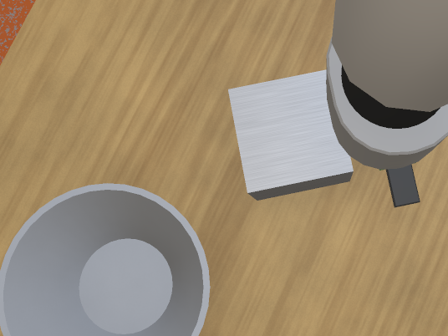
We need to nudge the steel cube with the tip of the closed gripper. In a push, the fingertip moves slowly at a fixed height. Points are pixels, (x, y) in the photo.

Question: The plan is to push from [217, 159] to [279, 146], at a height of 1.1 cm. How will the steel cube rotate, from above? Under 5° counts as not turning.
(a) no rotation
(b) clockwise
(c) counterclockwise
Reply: a
